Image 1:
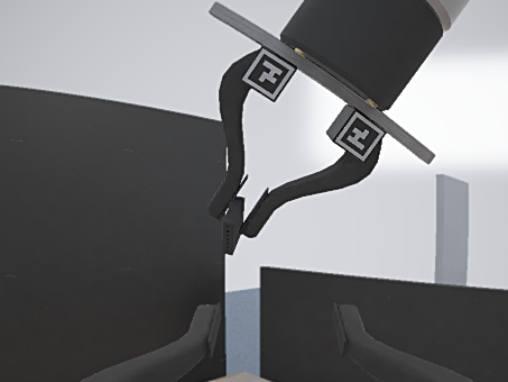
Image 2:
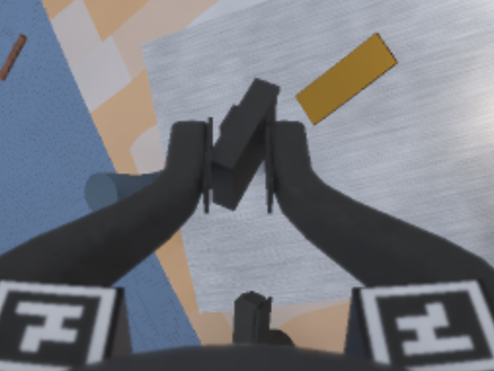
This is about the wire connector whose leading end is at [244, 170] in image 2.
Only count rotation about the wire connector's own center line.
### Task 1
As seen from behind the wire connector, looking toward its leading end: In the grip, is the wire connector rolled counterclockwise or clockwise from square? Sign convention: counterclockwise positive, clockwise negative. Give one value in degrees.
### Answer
-26
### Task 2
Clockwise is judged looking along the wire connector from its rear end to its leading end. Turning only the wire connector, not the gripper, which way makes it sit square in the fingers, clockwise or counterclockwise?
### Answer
counterclockwise
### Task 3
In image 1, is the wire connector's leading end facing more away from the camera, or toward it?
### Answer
toward
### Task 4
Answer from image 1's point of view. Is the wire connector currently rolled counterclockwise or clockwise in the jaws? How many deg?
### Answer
26 deg counterclockwise
